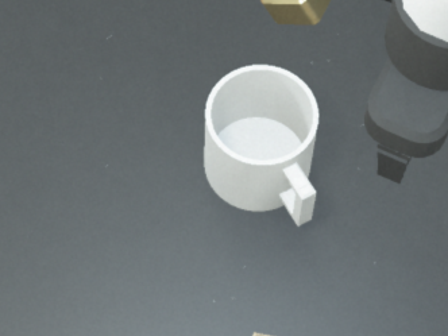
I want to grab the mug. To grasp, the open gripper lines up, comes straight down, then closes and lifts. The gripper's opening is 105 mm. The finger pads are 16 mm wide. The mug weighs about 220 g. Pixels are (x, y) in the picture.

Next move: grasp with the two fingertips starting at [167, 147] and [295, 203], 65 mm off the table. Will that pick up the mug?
No.
